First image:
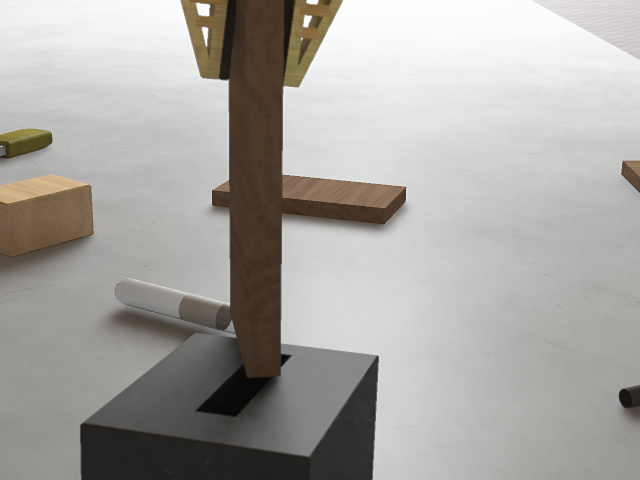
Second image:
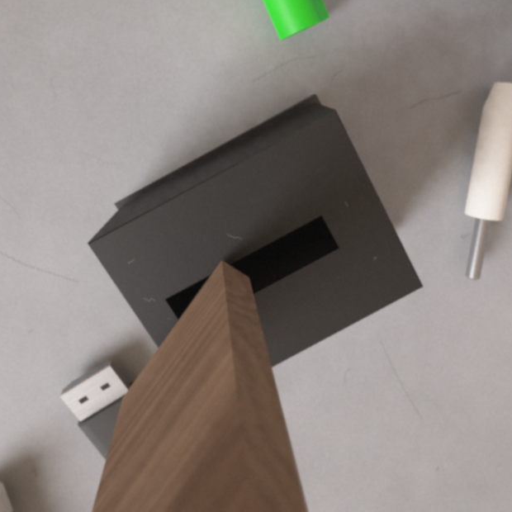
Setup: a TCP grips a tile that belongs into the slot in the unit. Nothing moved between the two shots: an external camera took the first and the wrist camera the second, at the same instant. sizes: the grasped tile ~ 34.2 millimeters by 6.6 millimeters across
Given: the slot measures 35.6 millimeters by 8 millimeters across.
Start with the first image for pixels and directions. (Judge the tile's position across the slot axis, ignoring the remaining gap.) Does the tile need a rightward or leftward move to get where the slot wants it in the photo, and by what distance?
Leftward, 1.2 mm

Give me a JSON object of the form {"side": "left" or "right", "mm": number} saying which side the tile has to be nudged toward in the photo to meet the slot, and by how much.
{"side": "left", "mm": 1.2}

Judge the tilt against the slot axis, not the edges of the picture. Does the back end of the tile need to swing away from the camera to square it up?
Yes

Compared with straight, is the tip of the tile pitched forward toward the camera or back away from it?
The tip is pitched back away from the camera.

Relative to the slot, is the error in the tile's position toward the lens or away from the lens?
Away from the lens

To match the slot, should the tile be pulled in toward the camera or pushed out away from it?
Pulled in

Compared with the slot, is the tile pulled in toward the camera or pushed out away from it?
Pushed out

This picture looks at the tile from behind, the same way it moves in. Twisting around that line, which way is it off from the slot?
Counterclockwise.
